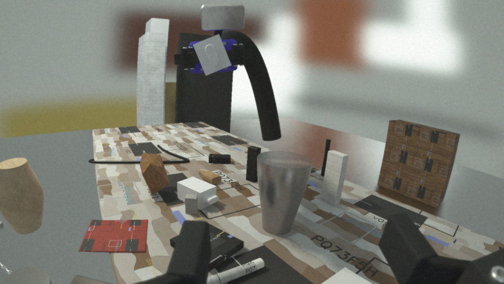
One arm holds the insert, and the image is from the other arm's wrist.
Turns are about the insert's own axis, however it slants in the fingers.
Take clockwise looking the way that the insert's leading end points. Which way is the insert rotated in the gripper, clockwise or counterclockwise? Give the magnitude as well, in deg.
Clockwise, 19°
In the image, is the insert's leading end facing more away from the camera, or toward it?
Toward
